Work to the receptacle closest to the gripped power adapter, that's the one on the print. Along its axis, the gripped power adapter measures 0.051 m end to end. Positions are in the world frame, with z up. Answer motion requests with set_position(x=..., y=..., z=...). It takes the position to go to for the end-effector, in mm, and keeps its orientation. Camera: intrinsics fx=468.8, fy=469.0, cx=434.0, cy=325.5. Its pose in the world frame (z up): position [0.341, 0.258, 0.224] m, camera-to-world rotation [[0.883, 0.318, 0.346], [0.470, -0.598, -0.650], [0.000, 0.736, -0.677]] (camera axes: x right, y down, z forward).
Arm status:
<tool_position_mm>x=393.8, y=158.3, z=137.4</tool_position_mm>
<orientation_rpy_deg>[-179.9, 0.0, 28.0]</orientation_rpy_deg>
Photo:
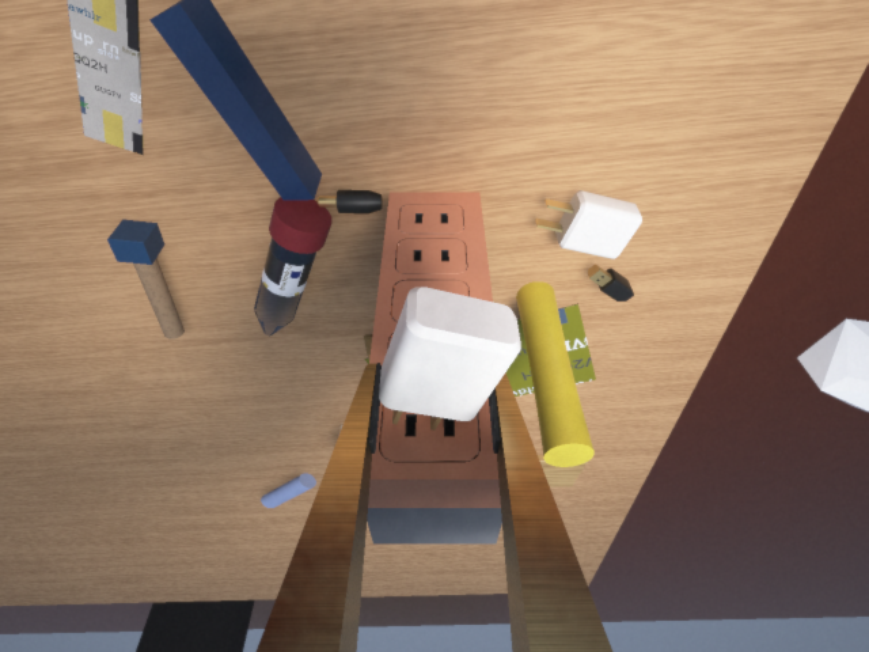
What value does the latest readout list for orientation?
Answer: [-179.9, 0.0, 28.0]

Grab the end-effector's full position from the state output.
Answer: x=393.8, y=158.3, z=137.4

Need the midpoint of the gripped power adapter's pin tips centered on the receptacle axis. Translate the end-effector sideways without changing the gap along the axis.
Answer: set_position(x=398.5, y=160.8, z=137.6)
